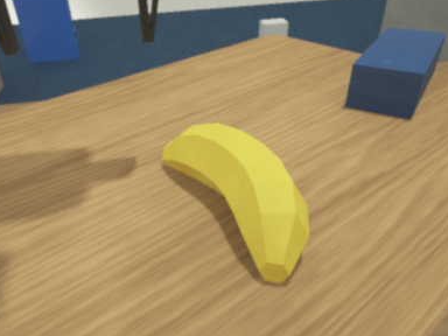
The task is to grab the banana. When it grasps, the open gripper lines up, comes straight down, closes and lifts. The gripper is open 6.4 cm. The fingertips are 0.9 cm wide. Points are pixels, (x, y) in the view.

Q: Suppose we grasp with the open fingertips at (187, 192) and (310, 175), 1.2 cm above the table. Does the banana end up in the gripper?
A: Yes.
